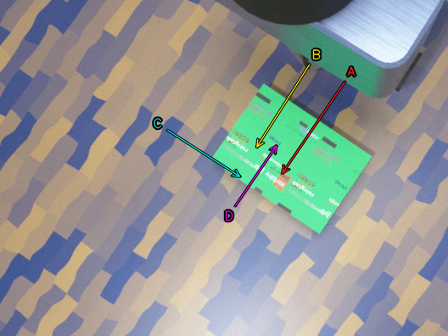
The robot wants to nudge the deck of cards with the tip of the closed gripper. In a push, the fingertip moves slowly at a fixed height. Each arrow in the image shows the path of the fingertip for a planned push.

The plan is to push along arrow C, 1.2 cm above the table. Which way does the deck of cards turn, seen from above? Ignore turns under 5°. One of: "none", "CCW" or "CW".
CCW
